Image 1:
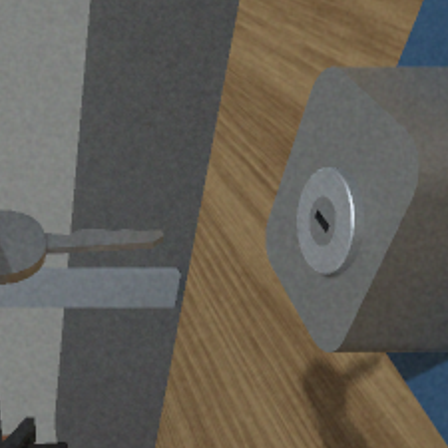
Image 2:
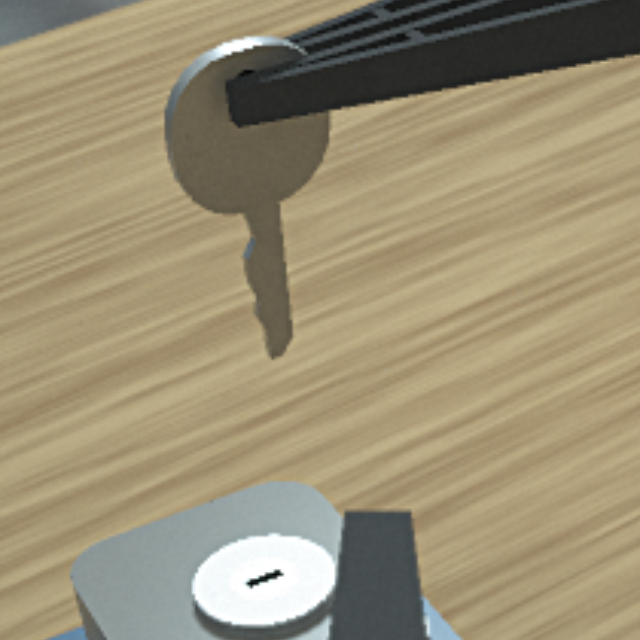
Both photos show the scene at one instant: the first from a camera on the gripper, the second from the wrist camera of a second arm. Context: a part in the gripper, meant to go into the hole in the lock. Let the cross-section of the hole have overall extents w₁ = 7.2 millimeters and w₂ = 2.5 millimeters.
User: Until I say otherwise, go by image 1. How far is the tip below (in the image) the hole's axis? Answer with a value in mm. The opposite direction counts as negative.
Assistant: 4
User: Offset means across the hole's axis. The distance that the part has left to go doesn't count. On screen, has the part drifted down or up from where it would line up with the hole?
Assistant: Down
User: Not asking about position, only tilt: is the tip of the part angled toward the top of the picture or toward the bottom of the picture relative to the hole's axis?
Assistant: Up
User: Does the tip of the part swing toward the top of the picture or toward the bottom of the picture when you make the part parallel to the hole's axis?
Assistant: Down
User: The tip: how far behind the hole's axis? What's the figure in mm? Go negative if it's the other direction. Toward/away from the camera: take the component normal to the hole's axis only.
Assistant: -8
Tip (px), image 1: [162, 236]
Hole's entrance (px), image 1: [322, 221]
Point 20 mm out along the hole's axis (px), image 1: [243, 221]
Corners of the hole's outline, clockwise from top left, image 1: [317, 209], [329, 225], [326, 233], [314, 216]
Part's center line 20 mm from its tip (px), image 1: [78, 240]
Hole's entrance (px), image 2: [264, 578]
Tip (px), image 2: [274, 354]
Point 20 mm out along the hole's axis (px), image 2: [249, 488]
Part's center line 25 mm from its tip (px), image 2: [259, 222]
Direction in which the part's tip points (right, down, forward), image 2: [0.05, 0.69, 0.72]
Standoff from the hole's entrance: 43 mm
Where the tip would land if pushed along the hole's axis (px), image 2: [304, 556]
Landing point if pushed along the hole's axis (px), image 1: [340, 236]
